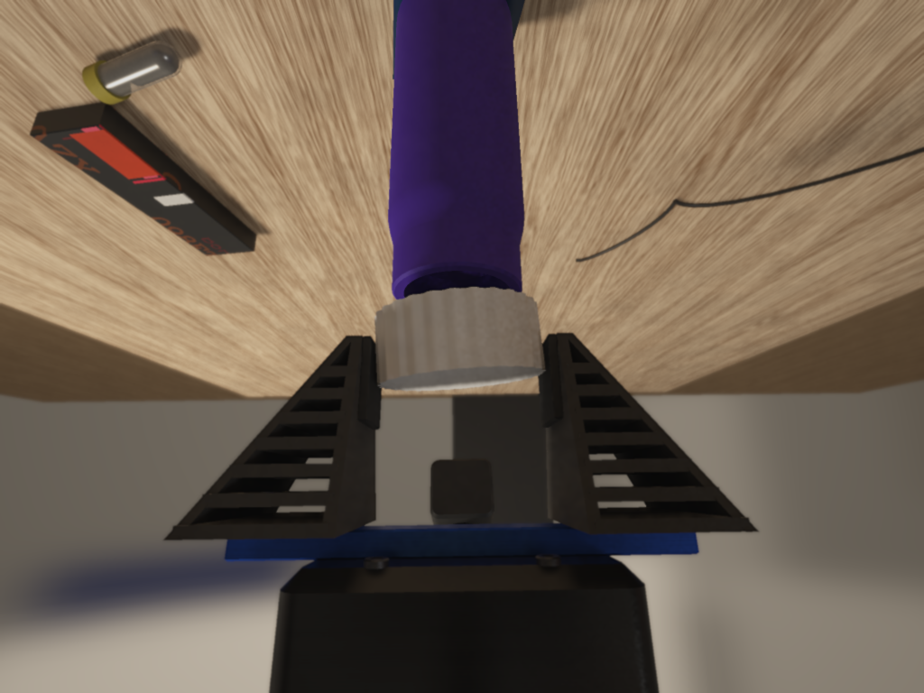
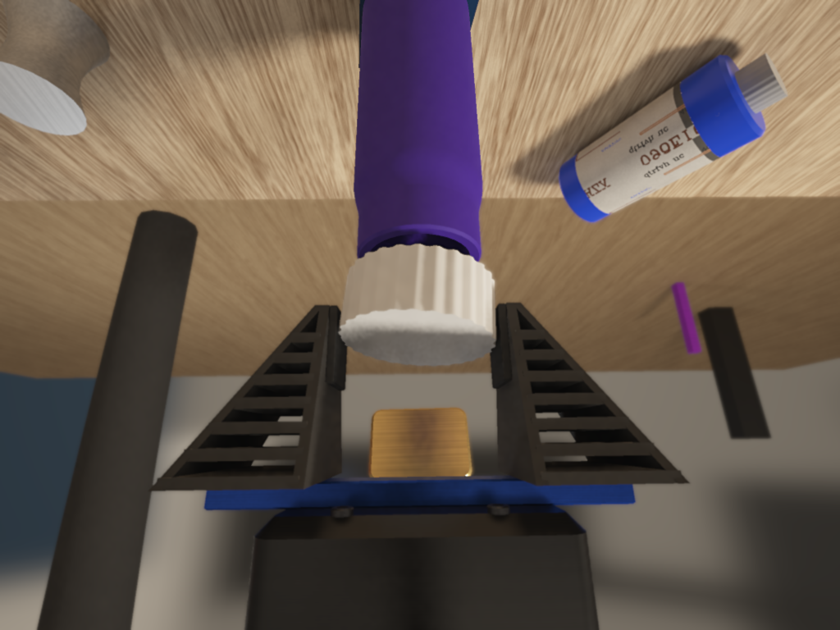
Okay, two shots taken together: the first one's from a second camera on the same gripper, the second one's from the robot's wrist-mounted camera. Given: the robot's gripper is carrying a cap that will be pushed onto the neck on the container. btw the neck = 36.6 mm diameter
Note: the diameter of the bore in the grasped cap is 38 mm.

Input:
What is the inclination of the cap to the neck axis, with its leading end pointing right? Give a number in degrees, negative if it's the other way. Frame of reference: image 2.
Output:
4

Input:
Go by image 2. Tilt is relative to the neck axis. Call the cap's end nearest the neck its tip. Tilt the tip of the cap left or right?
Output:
Left

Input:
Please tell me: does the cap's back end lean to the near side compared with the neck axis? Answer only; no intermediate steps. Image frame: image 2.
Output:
yes

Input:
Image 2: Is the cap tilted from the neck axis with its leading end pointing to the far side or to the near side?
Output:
far side

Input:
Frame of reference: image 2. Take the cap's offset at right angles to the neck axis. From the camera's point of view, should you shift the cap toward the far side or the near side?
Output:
The near side
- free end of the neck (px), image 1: [457, 295]
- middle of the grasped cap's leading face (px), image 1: [456, 314]
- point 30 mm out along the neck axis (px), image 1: [458, 401]
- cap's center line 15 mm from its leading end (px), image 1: [460, 369]
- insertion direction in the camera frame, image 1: [-0.01, -0.96, 0.29]
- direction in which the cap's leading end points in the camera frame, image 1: [-0.09, -0.98, 0.20]
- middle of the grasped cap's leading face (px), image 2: [420, 286]
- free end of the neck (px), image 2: [419, 260]
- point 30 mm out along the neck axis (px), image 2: [420, 360]
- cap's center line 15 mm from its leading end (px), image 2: [417, 333]
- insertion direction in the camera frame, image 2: [-0.01, -0.95, 0.33]
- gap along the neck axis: 7 mm
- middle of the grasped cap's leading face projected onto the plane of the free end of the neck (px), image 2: [420, 265]
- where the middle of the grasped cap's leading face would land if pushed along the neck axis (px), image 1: [455, 290]

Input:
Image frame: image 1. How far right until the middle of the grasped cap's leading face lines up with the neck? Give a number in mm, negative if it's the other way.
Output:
0
